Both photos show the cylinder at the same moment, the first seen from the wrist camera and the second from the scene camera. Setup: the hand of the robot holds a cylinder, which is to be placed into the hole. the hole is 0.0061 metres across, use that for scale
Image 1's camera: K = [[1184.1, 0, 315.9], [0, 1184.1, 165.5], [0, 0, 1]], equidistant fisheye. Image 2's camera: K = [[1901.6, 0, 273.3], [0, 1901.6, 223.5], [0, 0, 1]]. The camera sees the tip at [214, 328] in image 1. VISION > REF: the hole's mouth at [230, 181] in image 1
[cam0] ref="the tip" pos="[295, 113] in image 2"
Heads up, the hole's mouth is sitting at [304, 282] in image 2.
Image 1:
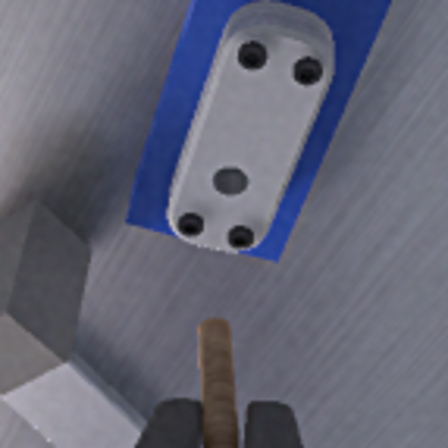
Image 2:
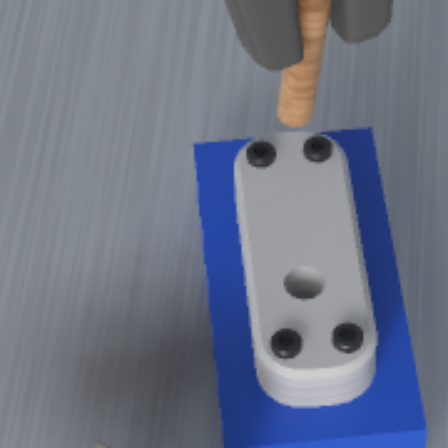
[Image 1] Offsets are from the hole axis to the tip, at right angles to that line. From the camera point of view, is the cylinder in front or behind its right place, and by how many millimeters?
In front, 1.8 mm
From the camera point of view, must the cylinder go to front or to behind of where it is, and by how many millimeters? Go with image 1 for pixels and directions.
To behind, 1.8 mm
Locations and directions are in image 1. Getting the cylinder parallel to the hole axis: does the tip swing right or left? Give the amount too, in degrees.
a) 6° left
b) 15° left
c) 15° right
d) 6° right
d
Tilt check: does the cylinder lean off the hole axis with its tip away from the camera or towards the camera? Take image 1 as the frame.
Towards
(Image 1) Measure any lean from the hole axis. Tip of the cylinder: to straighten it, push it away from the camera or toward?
Away
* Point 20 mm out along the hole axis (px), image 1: [223, 263]
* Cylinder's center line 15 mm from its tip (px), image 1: [219, 411]
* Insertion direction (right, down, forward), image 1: [0.00, -0.62, 0.79]
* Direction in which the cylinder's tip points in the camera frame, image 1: [-0.10, -0.65, 0.75]
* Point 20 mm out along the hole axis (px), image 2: [303, 197]
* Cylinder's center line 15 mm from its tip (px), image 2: [307, 35]
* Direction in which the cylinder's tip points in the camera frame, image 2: [-0.09, 0.62, 0.78]
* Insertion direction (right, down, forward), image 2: [0.02, 0.62, 0.78]
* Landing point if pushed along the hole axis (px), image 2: [297, 274]
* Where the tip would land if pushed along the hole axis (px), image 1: [228, 172]
